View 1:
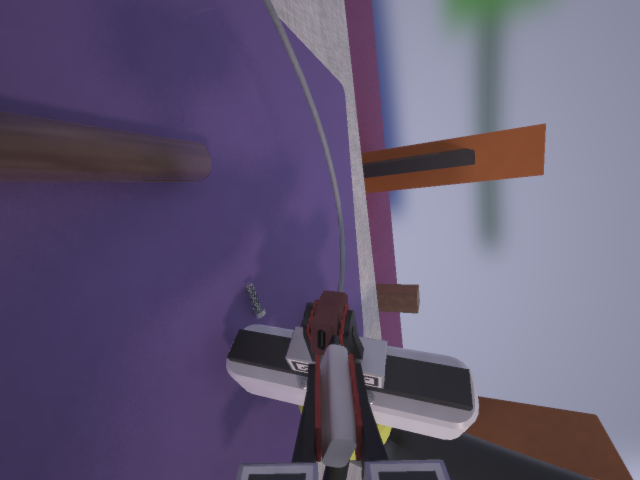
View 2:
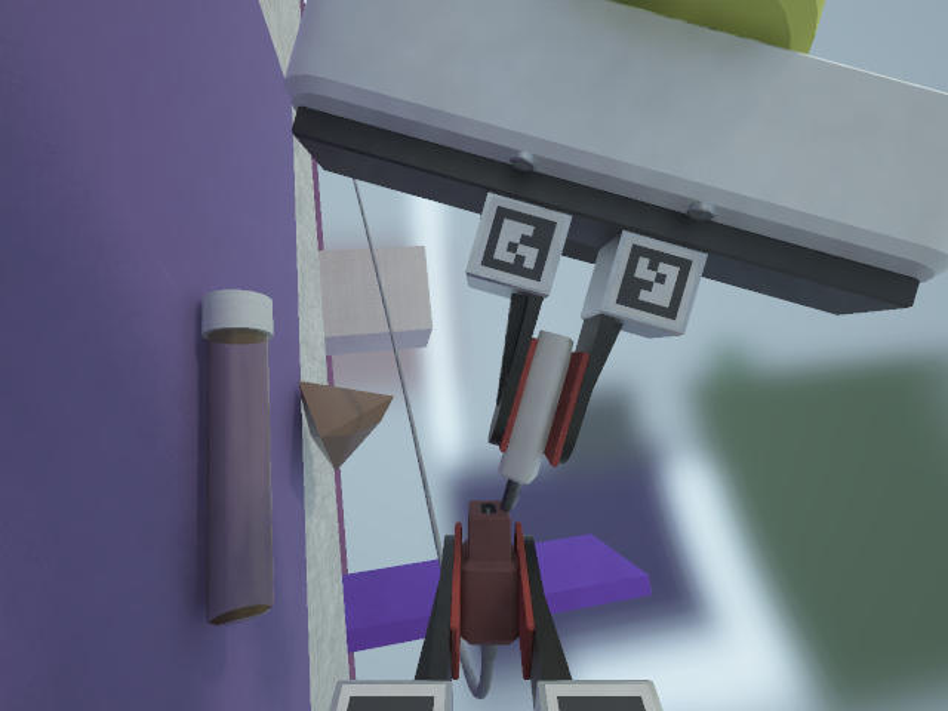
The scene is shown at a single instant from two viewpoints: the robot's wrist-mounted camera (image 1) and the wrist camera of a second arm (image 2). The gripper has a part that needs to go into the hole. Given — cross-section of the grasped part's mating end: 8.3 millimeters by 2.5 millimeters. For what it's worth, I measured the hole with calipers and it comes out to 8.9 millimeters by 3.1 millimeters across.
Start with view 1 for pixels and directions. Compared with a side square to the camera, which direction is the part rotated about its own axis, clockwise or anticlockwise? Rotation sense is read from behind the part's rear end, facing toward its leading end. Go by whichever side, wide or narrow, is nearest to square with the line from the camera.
clockwise
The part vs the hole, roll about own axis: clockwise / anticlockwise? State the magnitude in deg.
18° clockwise
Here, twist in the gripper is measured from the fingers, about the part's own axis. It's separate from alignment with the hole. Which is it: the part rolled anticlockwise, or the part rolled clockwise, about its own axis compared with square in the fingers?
clockwise
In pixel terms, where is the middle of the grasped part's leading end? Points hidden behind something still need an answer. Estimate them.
(332,342)
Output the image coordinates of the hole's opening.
(321,339)
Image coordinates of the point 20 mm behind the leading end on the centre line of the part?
(335,390)
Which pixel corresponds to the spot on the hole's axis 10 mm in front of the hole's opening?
(313,358)
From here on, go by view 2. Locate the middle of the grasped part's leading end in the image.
(508,506)
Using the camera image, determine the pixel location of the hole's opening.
(488,508)
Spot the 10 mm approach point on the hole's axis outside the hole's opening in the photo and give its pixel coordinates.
(488,460)
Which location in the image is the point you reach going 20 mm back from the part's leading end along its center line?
(534,416)
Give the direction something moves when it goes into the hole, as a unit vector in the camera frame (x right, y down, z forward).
[0.00, 1.00, -0.09]
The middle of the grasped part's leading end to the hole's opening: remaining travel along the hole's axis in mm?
0.5 mm
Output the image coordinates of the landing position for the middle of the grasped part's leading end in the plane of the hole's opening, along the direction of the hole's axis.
(508,508)
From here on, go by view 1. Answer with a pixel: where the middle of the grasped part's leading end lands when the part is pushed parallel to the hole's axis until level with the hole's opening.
(332,342)
